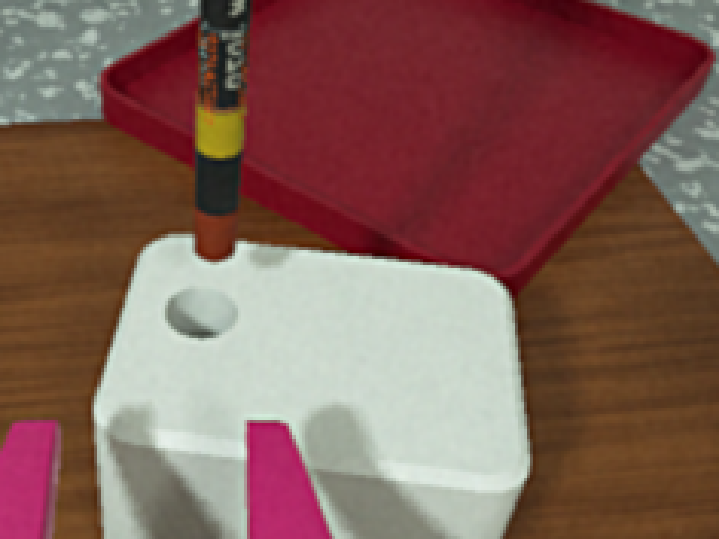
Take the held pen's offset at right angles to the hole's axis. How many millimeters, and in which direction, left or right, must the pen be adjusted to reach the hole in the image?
2 mm, left
